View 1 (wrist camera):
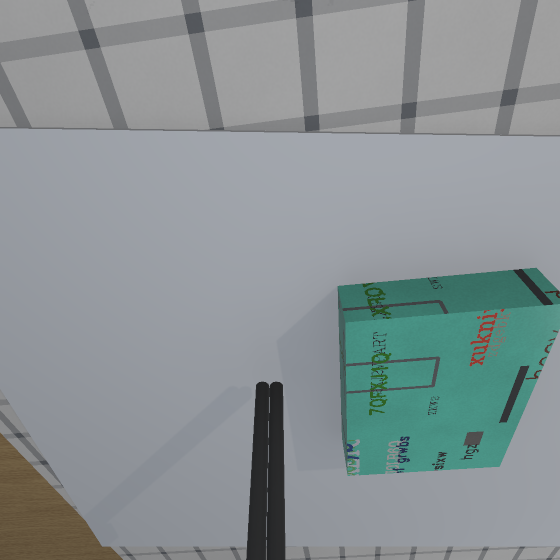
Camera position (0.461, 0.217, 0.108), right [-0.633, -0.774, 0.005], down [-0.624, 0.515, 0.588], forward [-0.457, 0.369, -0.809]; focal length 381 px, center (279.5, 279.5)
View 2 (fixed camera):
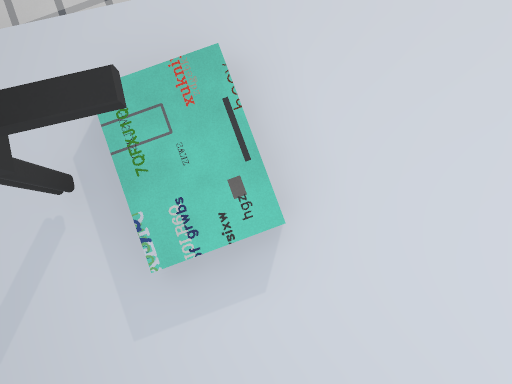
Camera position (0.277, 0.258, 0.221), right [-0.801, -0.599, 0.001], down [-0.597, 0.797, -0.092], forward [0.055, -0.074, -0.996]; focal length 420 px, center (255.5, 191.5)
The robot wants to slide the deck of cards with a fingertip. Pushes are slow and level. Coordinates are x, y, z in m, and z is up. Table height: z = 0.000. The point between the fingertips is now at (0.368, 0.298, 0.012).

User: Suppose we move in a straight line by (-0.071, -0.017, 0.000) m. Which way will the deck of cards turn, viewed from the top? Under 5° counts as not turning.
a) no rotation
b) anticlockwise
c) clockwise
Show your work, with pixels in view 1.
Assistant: The push goes from (269, 389) to (395, 449).
In view 1, it goes mostly right.
The center of mass is at (428, 387). Projected to the push's height, it's at (429, 391).
The push's line passes below the center of mass.
Pushing right, below the center of mass, turns it counterclockwise.
Answer: b
